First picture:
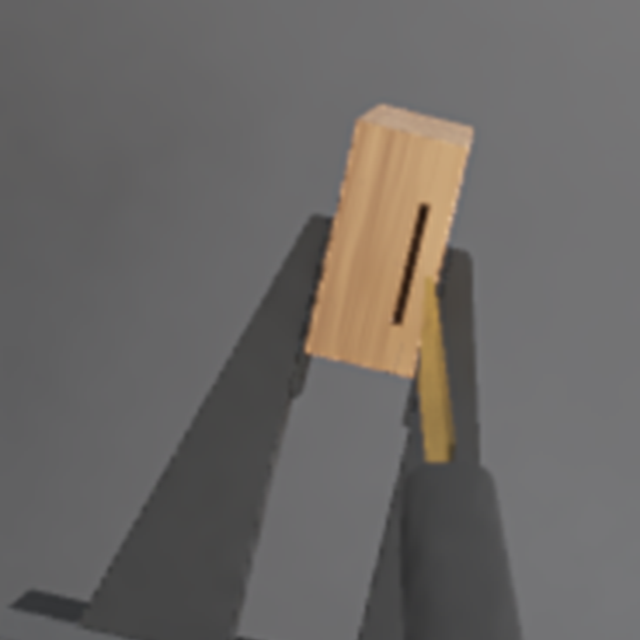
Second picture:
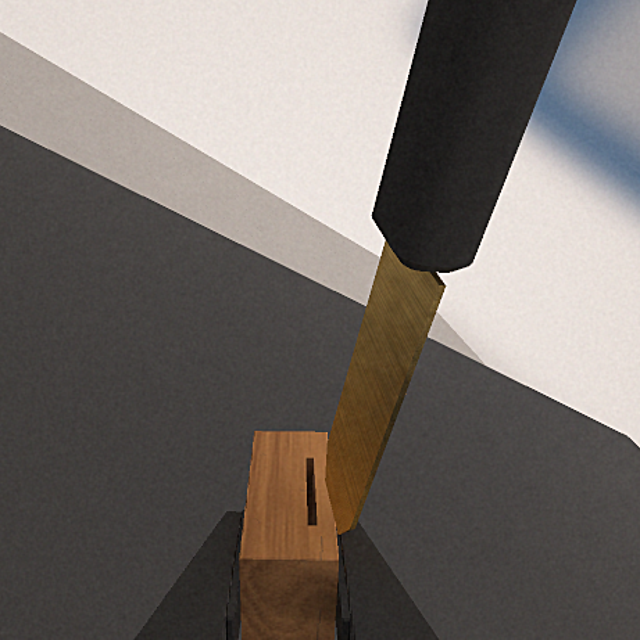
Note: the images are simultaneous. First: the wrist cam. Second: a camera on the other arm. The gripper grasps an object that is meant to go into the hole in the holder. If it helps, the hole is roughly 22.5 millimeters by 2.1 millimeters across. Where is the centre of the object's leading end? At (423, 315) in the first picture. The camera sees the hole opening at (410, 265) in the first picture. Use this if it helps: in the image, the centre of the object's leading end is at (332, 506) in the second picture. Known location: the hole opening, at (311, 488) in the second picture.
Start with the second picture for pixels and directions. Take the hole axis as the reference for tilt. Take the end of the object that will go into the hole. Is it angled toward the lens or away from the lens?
Away from the lens

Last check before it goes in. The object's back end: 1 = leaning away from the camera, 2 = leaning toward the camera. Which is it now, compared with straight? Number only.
2

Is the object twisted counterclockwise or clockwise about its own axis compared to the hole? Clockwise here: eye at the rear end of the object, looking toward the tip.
Counterclockwise

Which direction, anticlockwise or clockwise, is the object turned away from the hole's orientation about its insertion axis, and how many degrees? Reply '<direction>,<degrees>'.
anticlockwise,10

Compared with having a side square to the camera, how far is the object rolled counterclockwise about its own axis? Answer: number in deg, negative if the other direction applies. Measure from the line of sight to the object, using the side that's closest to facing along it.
+27

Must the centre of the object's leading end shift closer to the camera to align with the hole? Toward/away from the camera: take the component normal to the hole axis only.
No
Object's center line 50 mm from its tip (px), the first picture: (440, 460)
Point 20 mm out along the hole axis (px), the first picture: (402, 286)
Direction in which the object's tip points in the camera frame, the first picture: [-0.11, -0.42, 0.90]
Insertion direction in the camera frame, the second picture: [-0.01, 0.92, 0.38]
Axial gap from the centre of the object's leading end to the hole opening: 2 mm
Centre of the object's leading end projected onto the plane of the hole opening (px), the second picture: (332, 513)
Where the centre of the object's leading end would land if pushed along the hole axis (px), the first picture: (424, 312)
